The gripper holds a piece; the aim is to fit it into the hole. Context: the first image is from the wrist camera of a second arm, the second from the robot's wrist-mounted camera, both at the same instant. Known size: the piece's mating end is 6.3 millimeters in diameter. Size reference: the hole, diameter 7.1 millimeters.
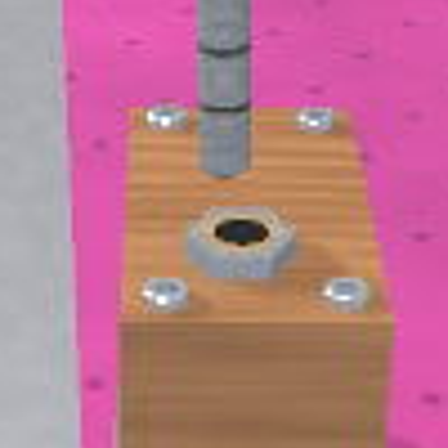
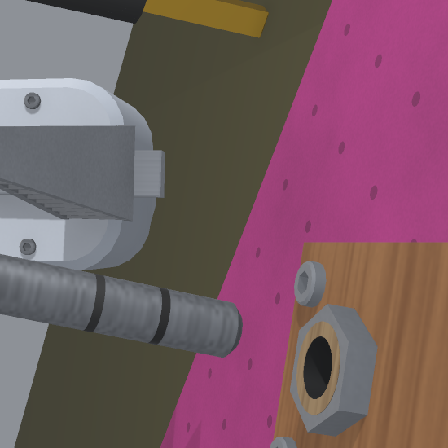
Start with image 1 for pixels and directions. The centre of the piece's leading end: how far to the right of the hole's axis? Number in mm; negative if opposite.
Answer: -2.3
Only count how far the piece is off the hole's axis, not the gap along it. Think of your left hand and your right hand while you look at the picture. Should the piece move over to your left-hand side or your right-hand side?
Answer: It should move over to the right-hand side.
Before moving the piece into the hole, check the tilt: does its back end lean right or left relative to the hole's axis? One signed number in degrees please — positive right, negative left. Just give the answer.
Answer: -2
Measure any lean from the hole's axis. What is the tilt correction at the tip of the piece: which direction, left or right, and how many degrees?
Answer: Left, 2°
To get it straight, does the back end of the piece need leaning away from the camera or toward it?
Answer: Toward the camera
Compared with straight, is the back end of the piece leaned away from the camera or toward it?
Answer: Away from the camera
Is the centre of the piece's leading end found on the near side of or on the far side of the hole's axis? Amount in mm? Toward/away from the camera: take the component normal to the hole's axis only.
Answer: near side, 2.0 mm
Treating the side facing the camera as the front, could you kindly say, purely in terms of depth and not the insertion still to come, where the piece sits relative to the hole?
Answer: In front of it
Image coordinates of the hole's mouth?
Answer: (241, 232)
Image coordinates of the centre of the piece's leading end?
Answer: (225, 171)
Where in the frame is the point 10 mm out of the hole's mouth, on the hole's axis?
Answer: (243, 163)
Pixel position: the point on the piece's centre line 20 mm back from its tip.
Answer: (223, 21)
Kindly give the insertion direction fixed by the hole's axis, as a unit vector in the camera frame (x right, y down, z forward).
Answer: [-0.07, 0.90, 0.42]
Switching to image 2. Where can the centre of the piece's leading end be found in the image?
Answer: (234, 331)
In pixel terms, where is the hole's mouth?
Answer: (317, 367)
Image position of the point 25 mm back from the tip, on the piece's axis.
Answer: (21, 288)
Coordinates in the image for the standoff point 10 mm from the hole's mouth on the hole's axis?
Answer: (234, 354)
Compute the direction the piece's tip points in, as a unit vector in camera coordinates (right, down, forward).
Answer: [0.96, 0.22, 0.20]
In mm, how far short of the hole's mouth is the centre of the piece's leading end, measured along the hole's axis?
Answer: 9.8 mm
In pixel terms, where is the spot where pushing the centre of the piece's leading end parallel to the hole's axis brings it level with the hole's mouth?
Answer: (313, 344)
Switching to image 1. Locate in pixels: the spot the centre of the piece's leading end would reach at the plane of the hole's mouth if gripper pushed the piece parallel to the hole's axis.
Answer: (222, 239)
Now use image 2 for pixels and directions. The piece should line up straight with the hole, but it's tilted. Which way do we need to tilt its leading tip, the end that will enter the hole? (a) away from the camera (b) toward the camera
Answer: b
